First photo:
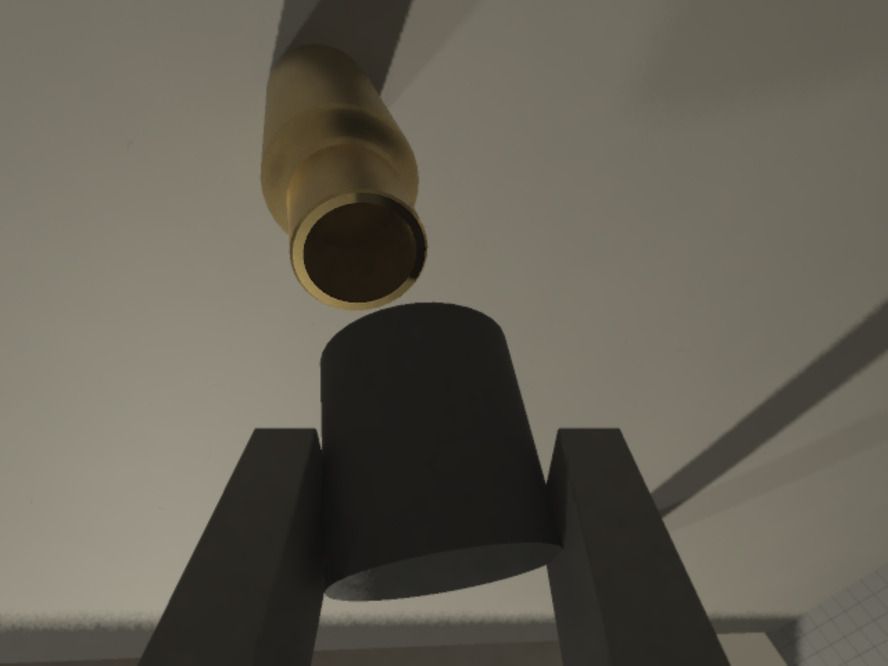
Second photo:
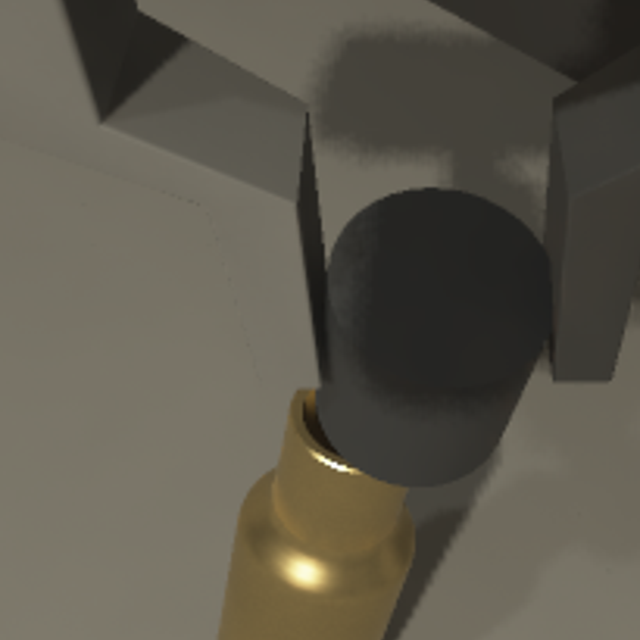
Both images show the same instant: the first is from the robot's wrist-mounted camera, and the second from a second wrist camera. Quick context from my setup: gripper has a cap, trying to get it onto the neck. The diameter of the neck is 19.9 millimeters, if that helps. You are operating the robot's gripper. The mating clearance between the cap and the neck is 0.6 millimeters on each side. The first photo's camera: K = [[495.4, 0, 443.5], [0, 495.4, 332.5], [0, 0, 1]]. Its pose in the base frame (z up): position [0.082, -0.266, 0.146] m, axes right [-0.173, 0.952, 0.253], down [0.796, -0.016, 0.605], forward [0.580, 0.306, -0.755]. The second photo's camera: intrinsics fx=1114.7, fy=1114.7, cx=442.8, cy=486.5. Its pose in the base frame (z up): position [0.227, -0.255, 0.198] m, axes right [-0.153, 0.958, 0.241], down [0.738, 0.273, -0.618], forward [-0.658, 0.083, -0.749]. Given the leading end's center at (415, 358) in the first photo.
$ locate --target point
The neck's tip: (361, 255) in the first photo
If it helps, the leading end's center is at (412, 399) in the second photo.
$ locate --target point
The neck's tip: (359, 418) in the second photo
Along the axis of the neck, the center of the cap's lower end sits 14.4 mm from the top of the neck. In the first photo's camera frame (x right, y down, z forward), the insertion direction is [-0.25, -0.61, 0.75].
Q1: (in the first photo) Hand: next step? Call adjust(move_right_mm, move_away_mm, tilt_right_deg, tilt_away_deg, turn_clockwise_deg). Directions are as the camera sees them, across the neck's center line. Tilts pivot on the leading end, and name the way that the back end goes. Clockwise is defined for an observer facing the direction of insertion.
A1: adjust(-3.1, -9.2, 8, -15, 0)
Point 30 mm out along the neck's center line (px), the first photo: (400, 403)
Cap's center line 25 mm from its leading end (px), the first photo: (443, 554)
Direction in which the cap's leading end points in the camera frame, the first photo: [-0.16, -0.81, 0.56]
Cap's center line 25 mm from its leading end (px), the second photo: (441, 294)
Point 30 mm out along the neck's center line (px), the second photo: (404, 256)
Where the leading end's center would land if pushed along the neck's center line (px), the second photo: (389, 469)
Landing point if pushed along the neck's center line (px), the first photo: (396, 300)
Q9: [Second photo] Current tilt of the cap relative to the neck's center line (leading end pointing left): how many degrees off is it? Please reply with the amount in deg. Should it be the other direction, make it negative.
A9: -2
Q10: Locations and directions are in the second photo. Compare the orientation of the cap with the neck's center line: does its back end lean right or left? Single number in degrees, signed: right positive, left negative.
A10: -2
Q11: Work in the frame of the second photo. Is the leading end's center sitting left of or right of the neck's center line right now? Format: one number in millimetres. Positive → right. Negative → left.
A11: +6.2
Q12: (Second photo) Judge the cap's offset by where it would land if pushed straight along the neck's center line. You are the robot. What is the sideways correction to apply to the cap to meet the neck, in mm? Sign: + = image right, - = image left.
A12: -6.2 mm
